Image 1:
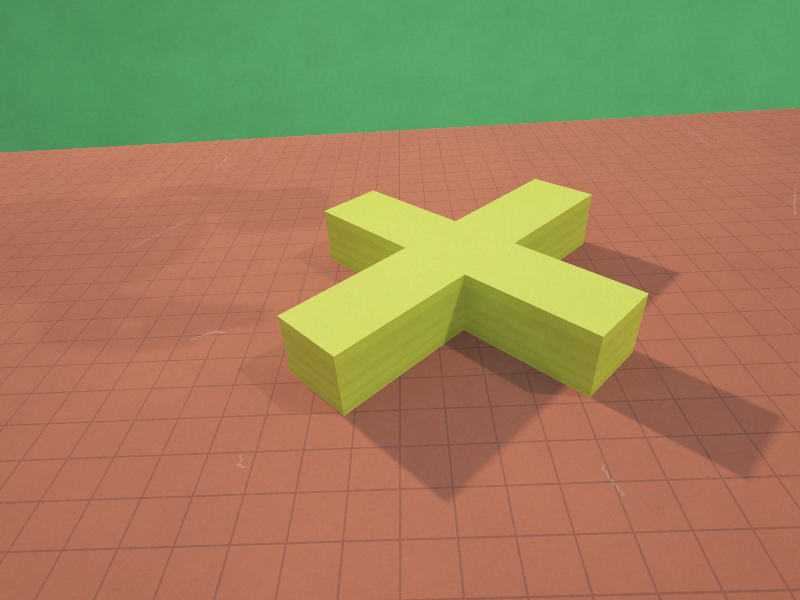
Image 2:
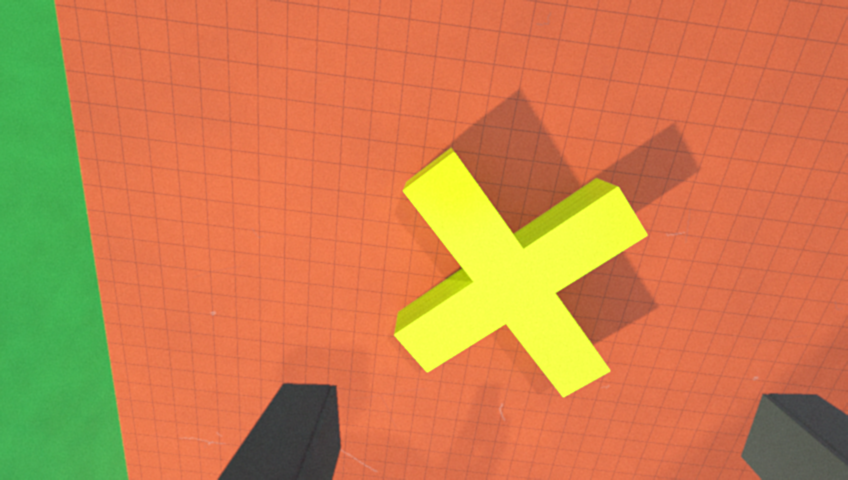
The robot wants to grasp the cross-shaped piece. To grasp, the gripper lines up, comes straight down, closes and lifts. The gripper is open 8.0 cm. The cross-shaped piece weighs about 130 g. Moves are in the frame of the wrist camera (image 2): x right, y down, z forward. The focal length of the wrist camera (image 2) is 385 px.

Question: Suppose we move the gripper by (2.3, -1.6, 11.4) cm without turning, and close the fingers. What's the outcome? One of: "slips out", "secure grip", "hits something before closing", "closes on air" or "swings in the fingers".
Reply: secure grip

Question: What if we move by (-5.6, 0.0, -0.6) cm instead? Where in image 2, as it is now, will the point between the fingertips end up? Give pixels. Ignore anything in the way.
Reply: (243, 437)

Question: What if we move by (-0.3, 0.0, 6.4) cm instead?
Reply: (480, 337)

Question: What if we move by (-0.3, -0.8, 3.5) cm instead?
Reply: (494, 337)

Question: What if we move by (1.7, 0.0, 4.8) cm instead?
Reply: (549, 350)

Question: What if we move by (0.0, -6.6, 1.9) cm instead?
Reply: (519, 112)
